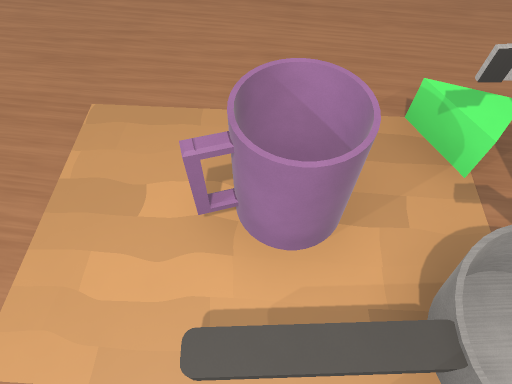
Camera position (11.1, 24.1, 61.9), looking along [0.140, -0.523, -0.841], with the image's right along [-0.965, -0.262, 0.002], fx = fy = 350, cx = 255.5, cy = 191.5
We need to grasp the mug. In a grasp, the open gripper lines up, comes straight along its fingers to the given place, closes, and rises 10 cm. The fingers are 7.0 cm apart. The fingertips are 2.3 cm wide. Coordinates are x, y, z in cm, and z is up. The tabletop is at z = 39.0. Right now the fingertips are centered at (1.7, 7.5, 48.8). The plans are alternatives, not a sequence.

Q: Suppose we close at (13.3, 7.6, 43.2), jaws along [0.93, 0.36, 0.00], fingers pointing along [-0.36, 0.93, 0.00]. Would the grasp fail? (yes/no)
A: yes

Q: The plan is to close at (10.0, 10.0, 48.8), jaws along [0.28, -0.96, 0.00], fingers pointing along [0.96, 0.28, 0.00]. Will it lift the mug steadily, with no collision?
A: No
